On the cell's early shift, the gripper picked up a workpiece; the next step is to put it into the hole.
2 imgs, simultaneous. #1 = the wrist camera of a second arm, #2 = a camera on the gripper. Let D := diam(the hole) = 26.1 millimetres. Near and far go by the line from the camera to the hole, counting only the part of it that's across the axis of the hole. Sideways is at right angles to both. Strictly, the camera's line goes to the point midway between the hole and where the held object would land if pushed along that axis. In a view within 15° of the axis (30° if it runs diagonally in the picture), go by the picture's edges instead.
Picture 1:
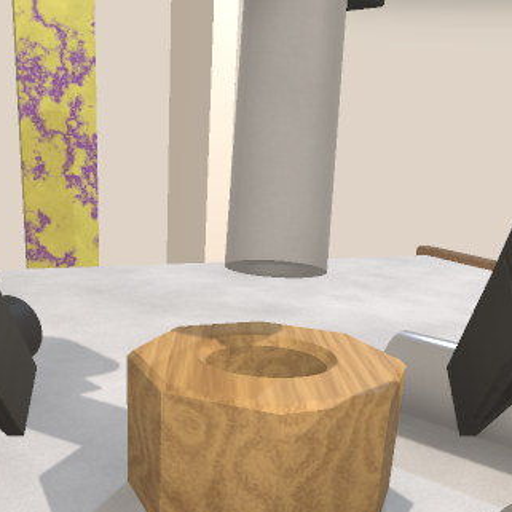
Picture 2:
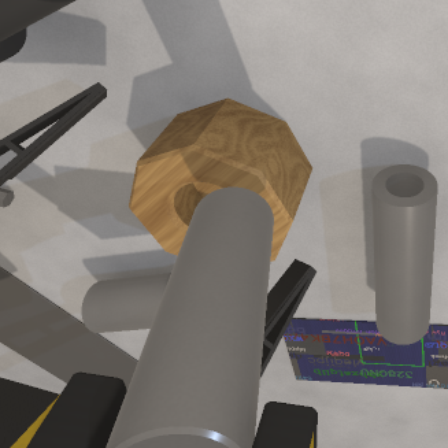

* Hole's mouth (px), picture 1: (266, 354)
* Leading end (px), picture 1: (275, 269)
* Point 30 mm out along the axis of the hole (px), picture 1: (276, 209)
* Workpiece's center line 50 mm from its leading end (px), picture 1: (291, 56)
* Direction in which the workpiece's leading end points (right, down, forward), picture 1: [-0.07, 1.00, 0.01]
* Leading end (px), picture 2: (233, 221)
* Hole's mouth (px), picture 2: (208, 215)
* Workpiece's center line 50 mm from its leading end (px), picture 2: (205, 346)
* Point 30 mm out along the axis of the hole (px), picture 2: (167, 285)
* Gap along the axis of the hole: 14 mm
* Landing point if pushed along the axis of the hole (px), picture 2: (249, 190)
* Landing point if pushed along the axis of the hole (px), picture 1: (271, 329)
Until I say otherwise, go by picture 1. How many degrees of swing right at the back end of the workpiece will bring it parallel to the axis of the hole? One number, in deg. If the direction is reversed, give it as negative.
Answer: 0
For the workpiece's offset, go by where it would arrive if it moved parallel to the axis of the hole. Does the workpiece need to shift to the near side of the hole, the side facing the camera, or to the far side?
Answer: near
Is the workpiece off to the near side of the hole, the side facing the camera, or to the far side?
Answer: far
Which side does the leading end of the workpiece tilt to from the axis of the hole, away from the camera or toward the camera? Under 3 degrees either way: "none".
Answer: Toward
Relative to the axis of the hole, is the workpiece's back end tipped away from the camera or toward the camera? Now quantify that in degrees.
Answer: Away, 19 degrees
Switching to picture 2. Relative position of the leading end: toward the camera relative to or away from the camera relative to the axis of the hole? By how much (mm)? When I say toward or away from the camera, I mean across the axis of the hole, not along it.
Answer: Toward, 19 mm
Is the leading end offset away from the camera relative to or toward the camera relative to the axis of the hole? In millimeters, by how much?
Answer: Toward, 19 mm
